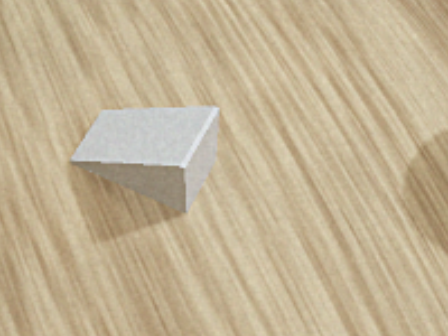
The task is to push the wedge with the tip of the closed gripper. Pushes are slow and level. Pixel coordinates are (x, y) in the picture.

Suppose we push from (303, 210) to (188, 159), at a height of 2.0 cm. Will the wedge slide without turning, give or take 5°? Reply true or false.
true

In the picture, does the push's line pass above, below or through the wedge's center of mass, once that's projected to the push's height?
Through it

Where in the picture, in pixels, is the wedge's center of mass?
(157, 152)

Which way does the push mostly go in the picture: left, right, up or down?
left
